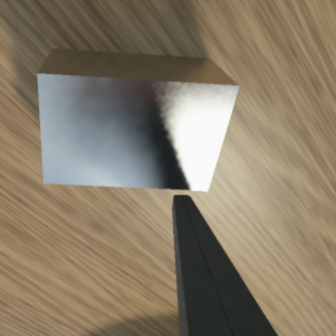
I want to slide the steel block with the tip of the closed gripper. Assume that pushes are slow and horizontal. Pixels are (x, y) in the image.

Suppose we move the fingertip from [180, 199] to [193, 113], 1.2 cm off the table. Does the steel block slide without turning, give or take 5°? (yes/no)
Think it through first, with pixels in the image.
In the image, it goes mostly up.
The center of mass is at [129, 119].
The push's line passes right of the center of mass.
Pushing up, right of the center of mass, turns it counterclockwise.
Answer: no
